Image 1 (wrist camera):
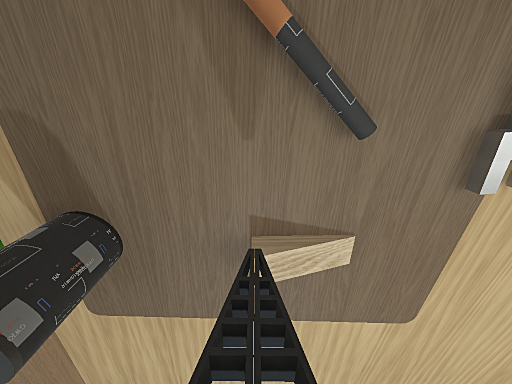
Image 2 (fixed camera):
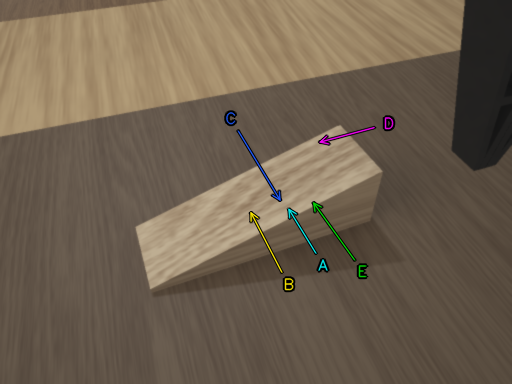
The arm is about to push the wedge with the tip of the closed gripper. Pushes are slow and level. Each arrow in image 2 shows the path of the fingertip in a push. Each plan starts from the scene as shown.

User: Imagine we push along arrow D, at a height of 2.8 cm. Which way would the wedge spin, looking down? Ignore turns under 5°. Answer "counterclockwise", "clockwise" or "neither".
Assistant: counterclockwise

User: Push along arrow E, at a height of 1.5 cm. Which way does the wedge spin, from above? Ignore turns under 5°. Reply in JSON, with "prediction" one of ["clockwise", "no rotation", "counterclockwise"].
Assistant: {"prediction": "counterclockwise"}
